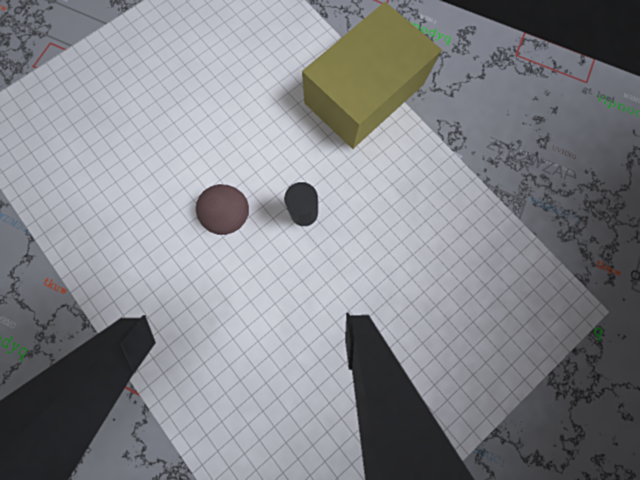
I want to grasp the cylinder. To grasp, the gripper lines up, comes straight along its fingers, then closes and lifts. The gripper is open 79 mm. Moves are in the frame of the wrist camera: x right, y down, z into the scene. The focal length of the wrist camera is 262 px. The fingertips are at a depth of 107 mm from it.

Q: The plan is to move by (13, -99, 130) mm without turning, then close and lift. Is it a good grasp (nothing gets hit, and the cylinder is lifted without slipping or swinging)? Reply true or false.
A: false

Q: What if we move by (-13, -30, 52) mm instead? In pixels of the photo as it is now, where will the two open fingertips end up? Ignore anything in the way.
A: (185, 249) and (315, 248)

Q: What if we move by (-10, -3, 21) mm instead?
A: (159, 308) and (321, 306)

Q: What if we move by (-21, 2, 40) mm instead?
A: (159, 308) and (300, 306)

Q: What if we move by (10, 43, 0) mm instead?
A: (175, 435) and (369, 432)

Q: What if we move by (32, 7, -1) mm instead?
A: (229, 346) and (424, 343)
